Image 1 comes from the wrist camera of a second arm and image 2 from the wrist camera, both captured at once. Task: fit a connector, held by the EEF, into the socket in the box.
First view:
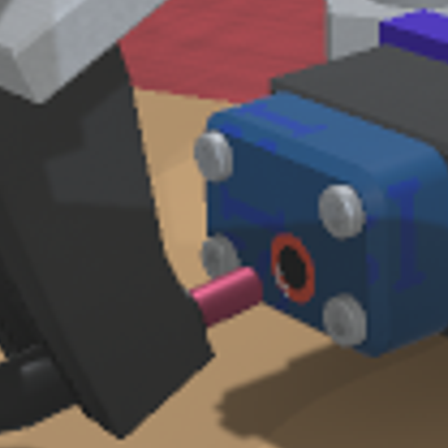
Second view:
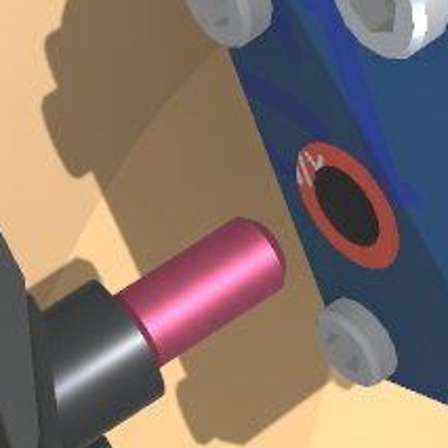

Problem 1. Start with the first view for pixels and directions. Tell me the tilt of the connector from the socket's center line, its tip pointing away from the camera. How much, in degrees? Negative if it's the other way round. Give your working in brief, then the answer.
Tip at [254, 283]
30 mm back along its center line: [61, 372]
If it were straight, that would be at [58, 353]
The difference has a component of 4.5 px further from the camera
At about 3.68 px/mm, that's 4.5 / 3.68 = 1.2 mm
Its rear end leans asin(1.2 / 30) = 2° that way, so its tip points nearer to the camera
Answer: -2
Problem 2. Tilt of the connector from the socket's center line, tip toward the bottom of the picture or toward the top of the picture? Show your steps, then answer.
Tip at [254, 283]
30 mm back along its center line: [61, 372]
If it were straight, that would be at [58, 353]
The difference has a component of 19.0 px toward the bottom of the picture
At about 8.19 px/mm, that's 19.0 / 8.19 = 2.3 mm
Its rear end leans asin(2.3 / 30) = 4° that way, so its tip points toward the top of the picture
Answer: Up
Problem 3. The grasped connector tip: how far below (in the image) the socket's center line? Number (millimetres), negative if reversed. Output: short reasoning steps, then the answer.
Tip at [254, 283], socket at [292, 268]
Gap along the axis ≈ 5.9 mm
Pushed straight in, it lands at [290, 270]
Its miss has a component of 1.5 px toward the bottom of the picture
Scale that way ≈ 7.68 px/mm
Offset = 1.5 / 7.68 = 0.2 mm
Answer: 0.2
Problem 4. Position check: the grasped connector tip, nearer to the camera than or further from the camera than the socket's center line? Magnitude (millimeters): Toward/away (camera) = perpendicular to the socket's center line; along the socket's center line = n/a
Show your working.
The first view: tip at [254, 283], socket at [292, 268]
The second view: tip at [268, 246], socket at [346, 206]
Let g be the gap along the axis, d the offset away from the first view's camera, and s the offset downward in the first view
s ≈ 0.2 mm
In the first view it looks 5.3 mm out along the axis: 0.83 g + 0.55 d = 5.3
In the second view it looks -0.8 mm across the axis (down is positive): -1.0 d = -0.8
Solving: g = 5.9 mm, d = 0.8 mm
Answer: 0.8 mm further
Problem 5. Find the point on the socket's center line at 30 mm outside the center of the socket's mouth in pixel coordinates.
[100, 336]
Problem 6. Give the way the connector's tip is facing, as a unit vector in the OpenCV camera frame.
[0.81, -0.37, 0.46]
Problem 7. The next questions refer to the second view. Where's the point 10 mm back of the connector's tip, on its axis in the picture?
[138, 330]
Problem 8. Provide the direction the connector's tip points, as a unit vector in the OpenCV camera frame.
[0.84, -0.54, 0.08]
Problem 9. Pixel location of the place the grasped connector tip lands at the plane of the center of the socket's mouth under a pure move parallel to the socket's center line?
[338, 197]
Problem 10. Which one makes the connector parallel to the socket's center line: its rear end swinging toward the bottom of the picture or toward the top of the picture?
Down
